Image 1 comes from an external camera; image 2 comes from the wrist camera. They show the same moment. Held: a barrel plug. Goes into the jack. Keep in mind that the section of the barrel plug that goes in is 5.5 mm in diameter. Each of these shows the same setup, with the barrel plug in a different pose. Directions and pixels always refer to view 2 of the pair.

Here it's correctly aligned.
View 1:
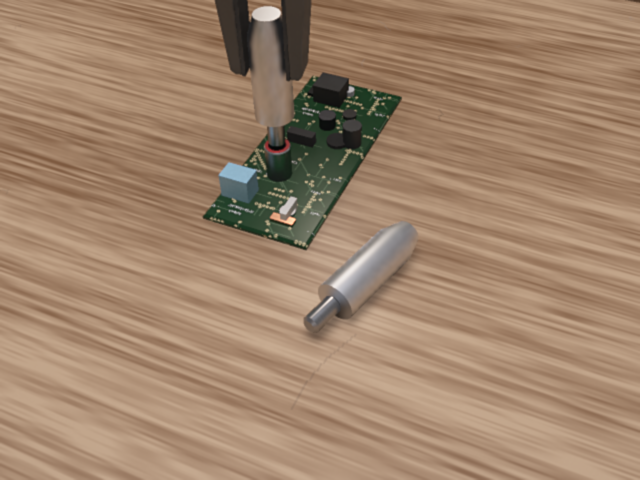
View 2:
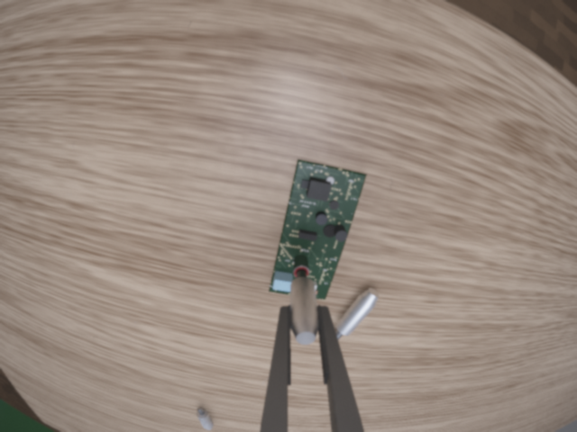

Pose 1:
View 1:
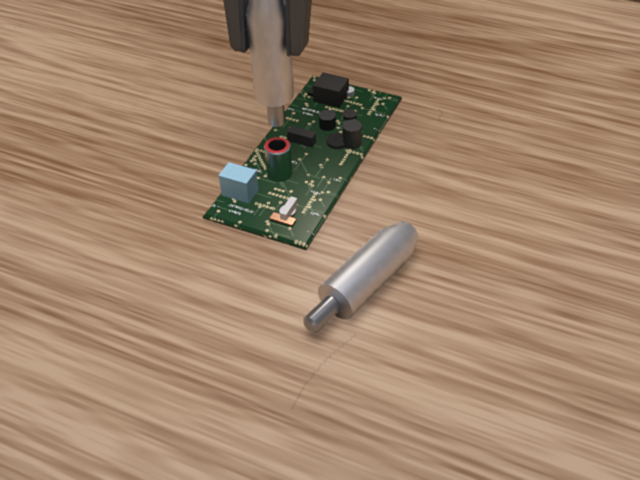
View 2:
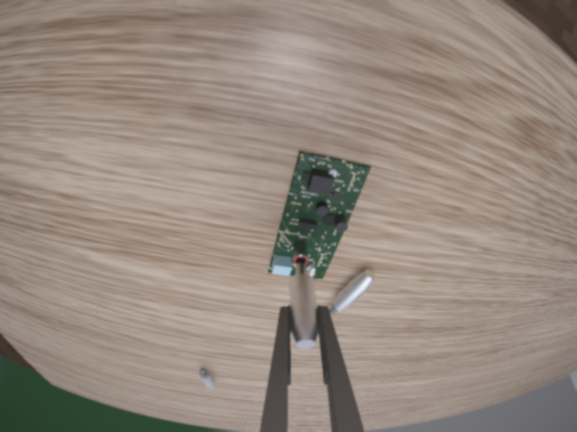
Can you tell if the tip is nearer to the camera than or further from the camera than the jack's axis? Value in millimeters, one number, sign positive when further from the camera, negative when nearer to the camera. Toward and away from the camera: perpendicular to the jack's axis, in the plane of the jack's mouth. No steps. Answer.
-3.1
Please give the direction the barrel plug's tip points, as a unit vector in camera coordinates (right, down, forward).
[-0.01, -0.61, 0.79]
